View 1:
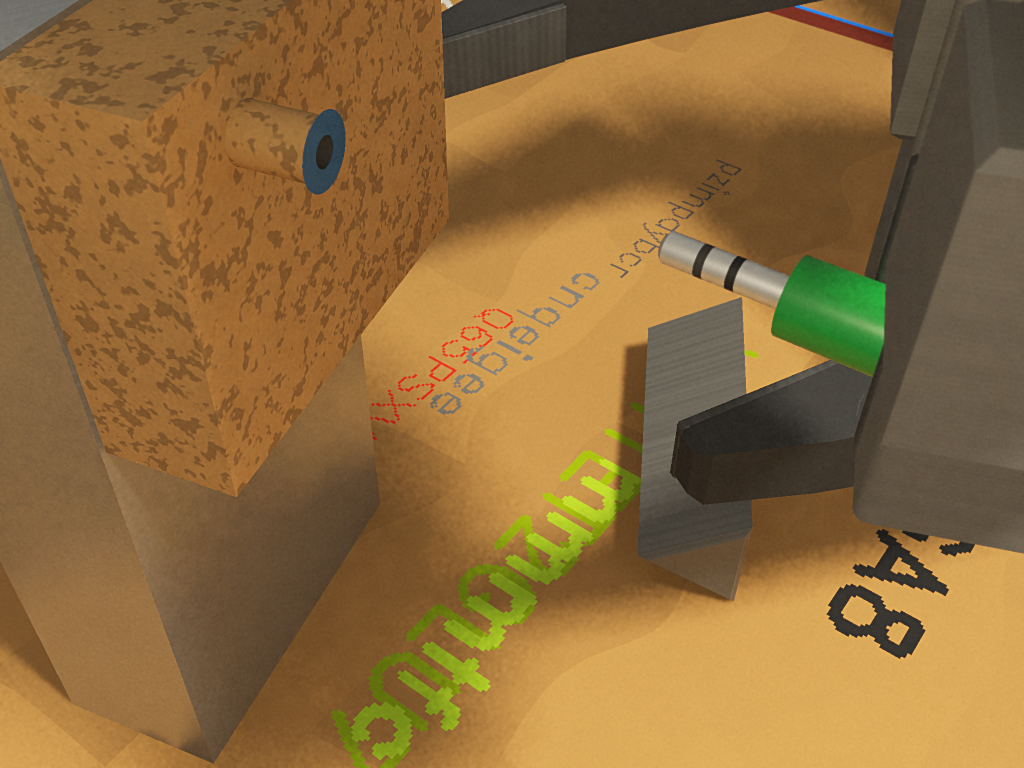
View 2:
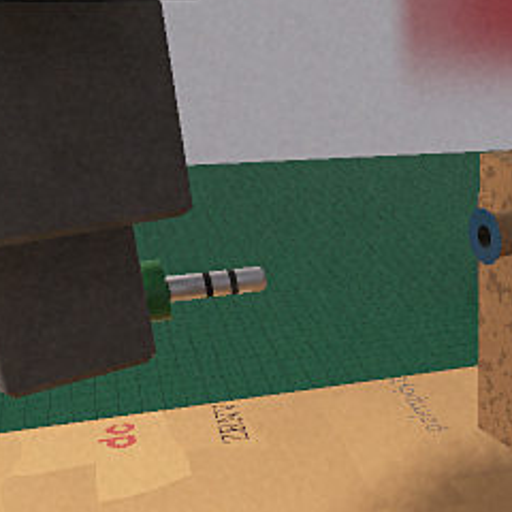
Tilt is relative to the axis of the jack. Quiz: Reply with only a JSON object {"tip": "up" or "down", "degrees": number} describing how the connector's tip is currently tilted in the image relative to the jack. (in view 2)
{"tip": "down", "degrees": 4}

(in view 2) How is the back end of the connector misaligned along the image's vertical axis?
Tilted up

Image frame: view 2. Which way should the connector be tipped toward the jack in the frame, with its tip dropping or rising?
rising

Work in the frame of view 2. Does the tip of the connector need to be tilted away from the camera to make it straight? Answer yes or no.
yes

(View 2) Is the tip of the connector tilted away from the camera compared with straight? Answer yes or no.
no

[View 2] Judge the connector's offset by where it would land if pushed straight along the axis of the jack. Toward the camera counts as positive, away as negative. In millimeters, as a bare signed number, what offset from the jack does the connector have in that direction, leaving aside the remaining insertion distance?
-1

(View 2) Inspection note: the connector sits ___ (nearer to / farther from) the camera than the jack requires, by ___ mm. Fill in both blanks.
Farther from, 1 mm
